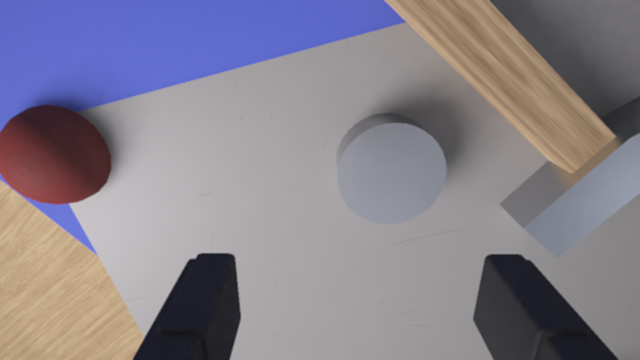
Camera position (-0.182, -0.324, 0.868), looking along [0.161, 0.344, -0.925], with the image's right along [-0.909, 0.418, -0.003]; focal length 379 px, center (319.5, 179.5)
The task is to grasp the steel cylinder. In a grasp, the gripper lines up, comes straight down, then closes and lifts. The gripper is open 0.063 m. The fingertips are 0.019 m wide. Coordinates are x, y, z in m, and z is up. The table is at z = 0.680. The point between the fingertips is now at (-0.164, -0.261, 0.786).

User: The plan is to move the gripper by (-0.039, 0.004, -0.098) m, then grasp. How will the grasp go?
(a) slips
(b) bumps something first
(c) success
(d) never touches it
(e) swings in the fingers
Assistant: b

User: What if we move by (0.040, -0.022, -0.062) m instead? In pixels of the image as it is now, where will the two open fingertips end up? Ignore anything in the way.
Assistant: (158, 184) and (311, 184)

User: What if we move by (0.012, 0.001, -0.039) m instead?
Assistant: (232, 232) and (405, 233)

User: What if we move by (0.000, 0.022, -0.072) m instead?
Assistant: (293, 222) and (430, 222)

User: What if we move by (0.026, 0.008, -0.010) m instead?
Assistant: (182, 314) and (388, 315)

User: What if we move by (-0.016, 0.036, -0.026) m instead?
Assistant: (342, 301) and (521, 301)

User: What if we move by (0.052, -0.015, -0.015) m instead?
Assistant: (79, 276) and (282, 277)

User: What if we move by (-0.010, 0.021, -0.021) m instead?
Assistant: (309, 284) and (500, 284)
